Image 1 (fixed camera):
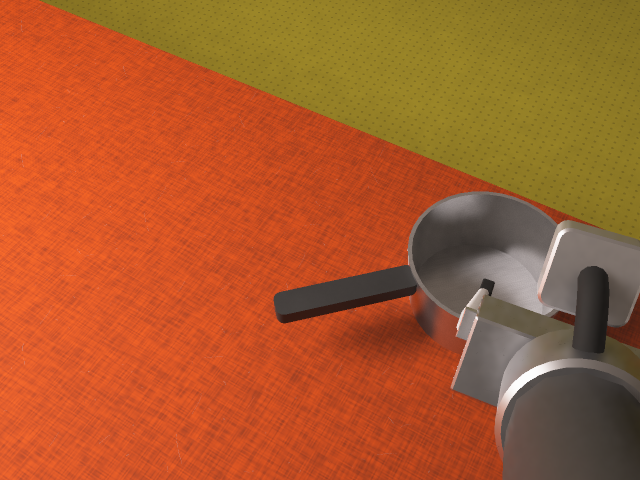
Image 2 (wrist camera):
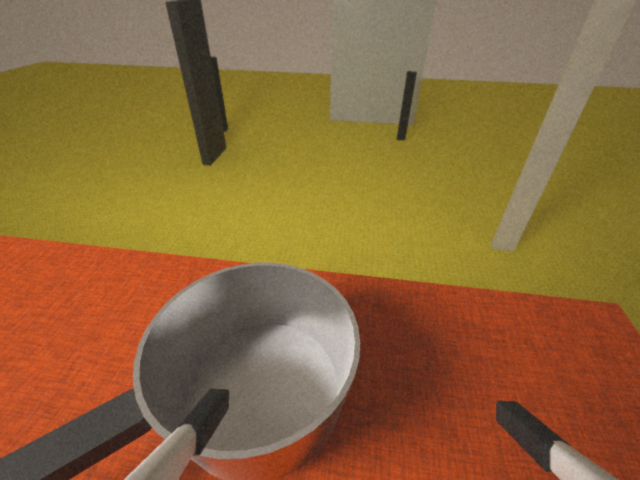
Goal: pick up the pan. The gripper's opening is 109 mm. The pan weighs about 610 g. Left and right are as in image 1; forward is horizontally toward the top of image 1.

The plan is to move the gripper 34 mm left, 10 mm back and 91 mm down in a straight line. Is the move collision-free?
Yes.
